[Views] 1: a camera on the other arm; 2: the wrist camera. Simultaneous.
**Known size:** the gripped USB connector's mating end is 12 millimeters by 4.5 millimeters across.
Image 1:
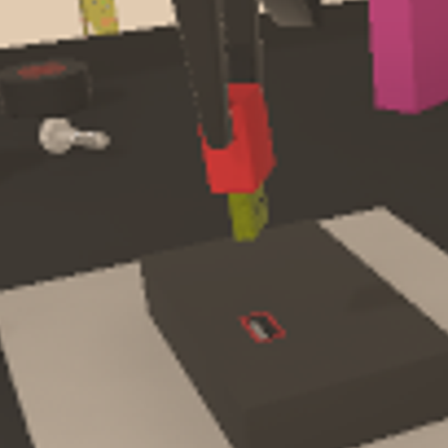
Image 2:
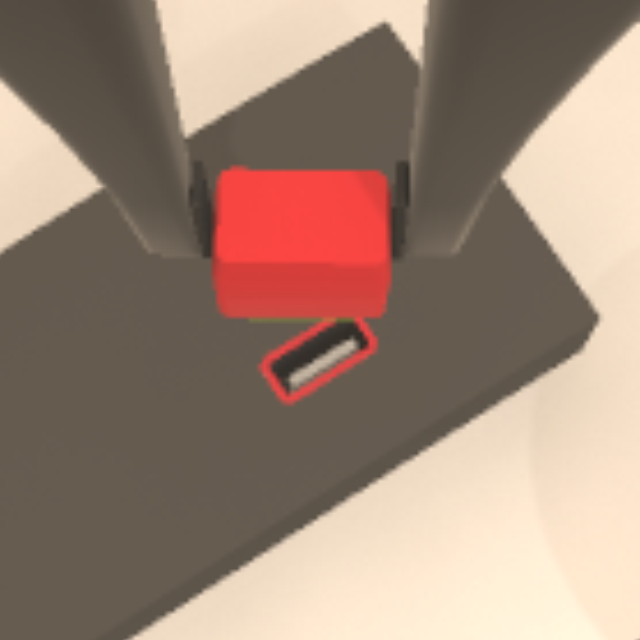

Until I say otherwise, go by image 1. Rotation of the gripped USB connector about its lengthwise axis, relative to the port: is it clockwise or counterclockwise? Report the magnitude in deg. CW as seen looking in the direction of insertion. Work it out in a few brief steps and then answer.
Across its tip, its midline runs from [242, 230] to [262, 229]
Matched to the port, that would run from [242, 232] to [261, 227]
So it's rolled about 34° clockwise
=> Clockwise, 34°

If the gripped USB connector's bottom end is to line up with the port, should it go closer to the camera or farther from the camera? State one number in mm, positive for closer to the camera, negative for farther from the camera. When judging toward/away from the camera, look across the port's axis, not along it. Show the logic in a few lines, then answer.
Image 1: tip at [252, 229], port at [262, 326]
Image 2: tip at [301, 301], port at [319, 354]
Let g be the gap along the axis, d the offset away from image 1's camera, and s the offset to the right in image 1
s ≈ 0.5 mm
In image 1 it looks 21.7 mm out along the axis: 0.9 g + 0.44 d = 21.7
In image 2 it looks -1.7 mm across the axis (right is positive): -0.97 d - 0.26 s = -1.7
Solving: g = 23.3 mm, d = 1.6 mm
=> +1.6

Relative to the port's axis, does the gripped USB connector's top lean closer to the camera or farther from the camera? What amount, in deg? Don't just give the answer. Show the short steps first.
If it were straight, the gripped USB connector would be seen about 69° from end-on
It's seen about 68° from end-on
Its top leans 69 - 68 = 1° closer to the camera, so its tip points farther from the camera
=> Closer, 1°

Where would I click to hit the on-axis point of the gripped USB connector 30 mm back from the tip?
[230, 100]

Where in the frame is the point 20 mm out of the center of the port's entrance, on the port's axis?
[252, 246]

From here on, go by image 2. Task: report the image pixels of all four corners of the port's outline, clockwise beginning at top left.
[266, 364], [349, 313], [371, 344], [288, 396]

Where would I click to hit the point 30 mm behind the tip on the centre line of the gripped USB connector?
[302, 220]

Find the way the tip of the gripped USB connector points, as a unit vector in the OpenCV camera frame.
[-0.02, 0.08, 1.00]

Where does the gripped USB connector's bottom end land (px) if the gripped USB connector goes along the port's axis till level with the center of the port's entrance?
[305, 354]

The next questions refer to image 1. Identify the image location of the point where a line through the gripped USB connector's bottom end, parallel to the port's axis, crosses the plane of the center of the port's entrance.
[263, 323]
